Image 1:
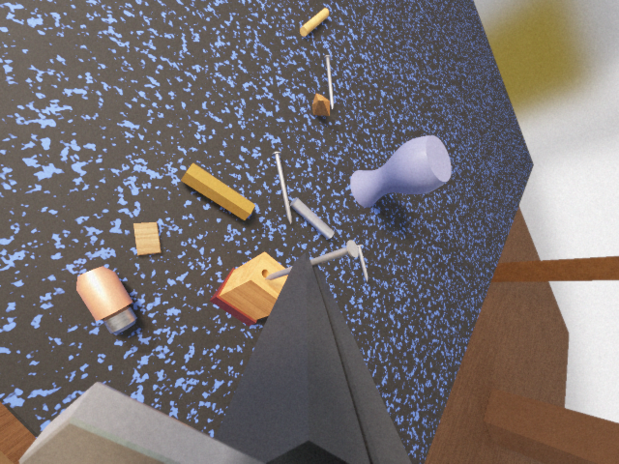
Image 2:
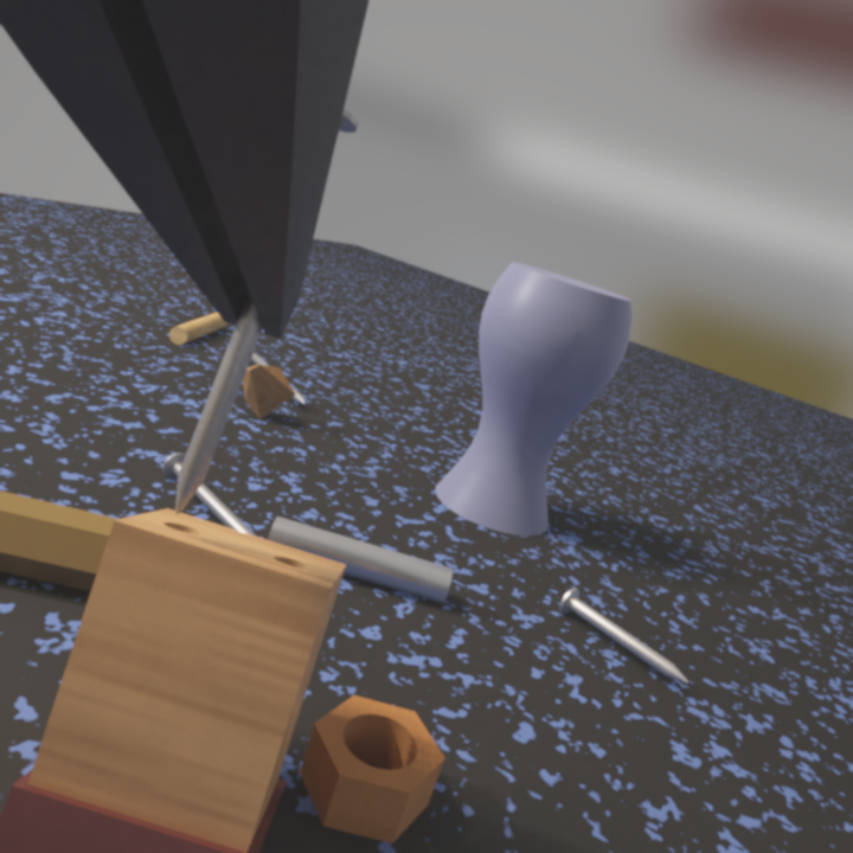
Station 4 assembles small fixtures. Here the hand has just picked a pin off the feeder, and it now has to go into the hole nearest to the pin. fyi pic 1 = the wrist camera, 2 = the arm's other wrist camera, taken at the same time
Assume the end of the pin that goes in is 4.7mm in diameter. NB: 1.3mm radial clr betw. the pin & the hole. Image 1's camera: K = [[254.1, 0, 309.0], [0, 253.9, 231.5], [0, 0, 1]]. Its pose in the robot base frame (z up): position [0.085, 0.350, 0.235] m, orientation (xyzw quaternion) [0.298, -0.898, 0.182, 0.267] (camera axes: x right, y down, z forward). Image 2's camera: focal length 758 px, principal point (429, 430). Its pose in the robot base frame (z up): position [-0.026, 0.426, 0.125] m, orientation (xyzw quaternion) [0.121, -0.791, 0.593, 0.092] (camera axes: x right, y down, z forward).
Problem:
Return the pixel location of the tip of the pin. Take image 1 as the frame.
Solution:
(265, 279)
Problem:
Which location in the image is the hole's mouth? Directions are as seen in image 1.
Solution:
(265, 273)
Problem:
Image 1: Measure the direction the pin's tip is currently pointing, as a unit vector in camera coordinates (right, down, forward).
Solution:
[-0.73, 0.33, 0.60]
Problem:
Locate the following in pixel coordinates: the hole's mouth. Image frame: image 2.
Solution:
(182, 528)
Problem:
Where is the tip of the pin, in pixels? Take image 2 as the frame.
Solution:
(177, 513)
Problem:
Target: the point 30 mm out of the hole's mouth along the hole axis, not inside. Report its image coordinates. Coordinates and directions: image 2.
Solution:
(230, 381)
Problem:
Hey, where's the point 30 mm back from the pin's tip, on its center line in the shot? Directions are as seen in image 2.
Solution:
(235, 363)
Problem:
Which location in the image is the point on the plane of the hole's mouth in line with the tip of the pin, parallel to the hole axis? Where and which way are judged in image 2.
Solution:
(171, 531)
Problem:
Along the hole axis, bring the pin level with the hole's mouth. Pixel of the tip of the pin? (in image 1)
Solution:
(262, 280)
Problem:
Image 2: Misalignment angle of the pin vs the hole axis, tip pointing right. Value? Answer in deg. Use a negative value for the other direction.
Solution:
-3
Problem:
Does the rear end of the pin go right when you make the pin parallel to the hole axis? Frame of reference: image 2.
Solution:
No
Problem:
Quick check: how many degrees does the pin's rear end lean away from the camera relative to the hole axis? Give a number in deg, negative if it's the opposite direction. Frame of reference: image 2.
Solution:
-3
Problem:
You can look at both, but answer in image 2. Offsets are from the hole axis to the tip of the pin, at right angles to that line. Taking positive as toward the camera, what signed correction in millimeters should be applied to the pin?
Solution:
-6.5 mm
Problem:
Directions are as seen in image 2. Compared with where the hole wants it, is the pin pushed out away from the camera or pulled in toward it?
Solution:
Pulled in
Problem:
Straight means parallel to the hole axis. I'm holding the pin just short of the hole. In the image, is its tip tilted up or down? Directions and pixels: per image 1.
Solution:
Up
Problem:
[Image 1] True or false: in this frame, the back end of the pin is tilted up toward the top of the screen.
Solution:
False
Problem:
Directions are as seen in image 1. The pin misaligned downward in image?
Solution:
Yes
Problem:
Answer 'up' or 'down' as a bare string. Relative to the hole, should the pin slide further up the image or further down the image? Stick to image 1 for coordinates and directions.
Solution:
up
